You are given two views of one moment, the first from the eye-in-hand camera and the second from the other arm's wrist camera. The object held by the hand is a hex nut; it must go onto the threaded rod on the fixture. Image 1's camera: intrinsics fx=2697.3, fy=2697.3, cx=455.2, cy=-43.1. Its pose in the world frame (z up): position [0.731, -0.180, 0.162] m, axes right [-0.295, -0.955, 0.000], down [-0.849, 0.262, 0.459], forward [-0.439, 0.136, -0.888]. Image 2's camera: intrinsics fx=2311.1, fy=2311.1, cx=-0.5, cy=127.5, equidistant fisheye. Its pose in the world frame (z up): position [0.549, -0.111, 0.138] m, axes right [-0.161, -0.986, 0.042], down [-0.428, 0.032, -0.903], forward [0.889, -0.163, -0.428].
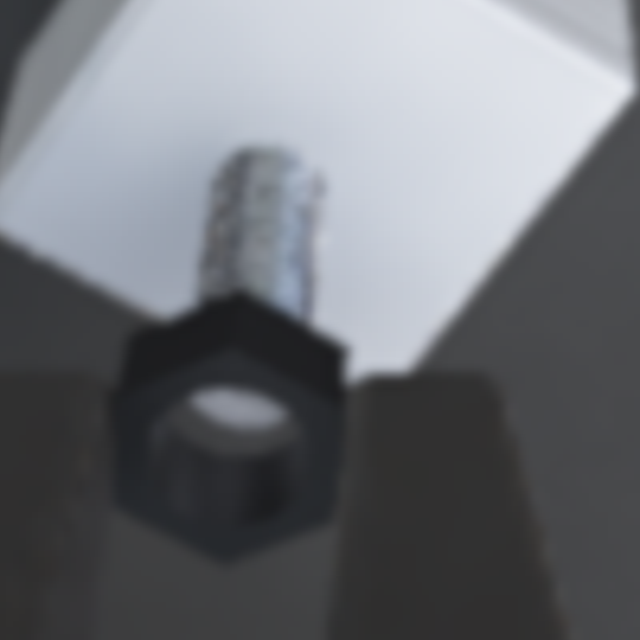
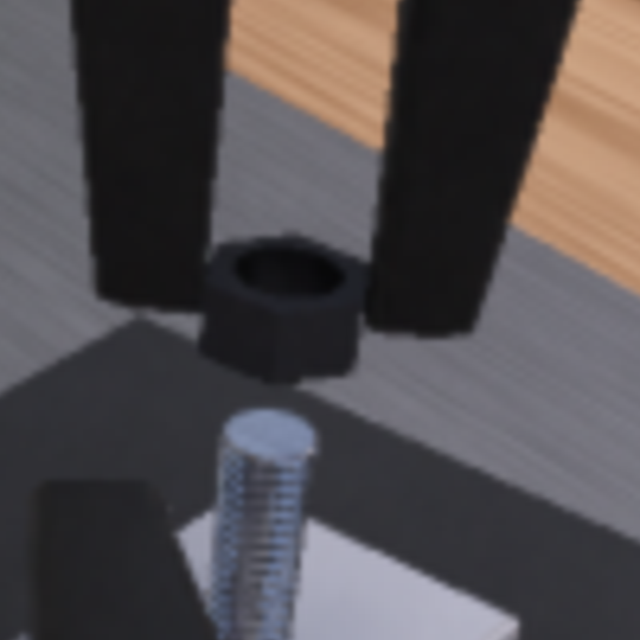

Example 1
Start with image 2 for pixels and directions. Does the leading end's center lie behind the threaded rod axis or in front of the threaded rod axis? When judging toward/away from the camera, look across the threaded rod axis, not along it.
Behind
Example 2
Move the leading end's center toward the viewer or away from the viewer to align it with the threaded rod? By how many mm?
Toward, 2.7 mm
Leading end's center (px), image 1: [237, 390]
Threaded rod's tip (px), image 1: [247, 377]
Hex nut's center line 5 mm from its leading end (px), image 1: [228, 458]
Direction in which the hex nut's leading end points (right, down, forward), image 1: [0.00, -0.43, 0.90]
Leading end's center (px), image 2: [280, 346]
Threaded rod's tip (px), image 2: [270, 433]
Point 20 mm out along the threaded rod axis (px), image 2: [304, 140]
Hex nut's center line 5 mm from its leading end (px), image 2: [288, 273]
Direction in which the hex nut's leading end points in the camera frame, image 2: [-0.05, 0.92, 0.40]
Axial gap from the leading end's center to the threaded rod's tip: 4.7 mm
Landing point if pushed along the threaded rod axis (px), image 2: [272, 410]
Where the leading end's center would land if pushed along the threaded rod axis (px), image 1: [245, 327]
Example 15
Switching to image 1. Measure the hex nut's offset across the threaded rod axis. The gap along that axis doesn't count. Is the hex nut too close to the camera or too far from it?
Too close
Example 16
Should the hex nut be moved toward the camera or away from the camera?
away from the camera
